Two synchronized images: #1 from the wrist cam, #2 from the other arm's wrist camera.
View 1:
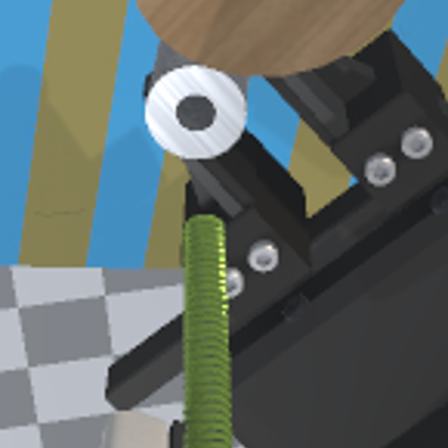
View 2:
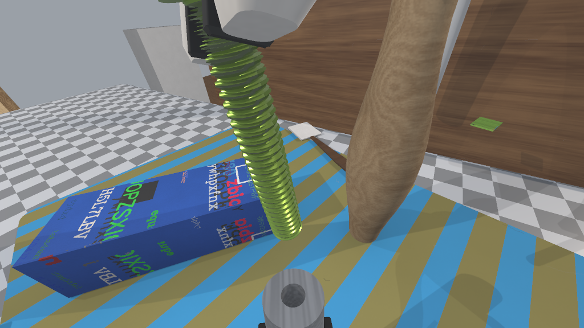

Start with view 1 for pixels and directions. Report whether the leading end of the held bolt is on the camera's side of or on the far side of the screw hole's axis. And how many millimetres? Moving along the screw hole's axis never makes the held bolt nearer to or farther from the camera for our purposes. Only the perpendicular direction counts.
3.4 mm to the far side
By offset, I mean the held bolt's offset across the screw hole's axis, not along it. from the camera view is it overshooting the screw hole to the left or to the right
to the right
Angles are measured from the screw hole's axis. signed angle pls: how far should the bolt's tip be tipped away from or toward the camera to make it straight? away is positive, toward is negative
+16.7°
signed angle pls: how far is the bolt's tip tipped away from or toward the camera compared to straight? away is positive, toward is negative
-16.7°
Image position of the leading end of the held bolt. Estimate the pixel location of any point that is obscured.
(204, 227)
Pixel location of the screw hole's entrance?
(195, 112)
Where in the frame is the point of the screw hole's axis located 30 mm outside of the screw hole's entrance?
(182, 221)
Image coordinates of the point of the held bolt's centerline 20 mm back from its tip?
(206, 358)
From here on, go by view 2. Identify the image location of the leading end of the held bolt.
(287, 227)
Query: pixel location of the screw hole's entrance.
(293, 294)
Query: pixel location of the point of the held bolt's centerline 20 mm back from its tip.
(260, 140)
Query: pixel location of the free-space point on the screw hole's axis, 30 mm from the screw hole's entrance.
(286, 195)
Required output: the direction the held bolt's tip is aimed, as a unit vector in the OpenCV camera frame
[0.17, 0.78, 0.61]
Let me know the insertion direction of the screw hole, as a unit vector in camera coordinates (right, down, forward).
[0.05, 0.93, 0.37]
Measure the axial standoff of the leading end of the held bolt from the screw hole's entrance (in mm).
25.6
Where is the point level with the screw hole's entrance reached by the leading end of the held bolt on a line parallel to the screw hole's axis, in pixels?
(293, 313)
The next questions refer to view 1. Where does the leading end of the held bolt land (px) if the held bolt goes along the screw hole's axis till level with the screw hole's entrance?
(213, 134)
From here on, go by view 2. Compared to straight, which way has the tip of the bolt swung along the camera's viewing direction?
Away from the camera
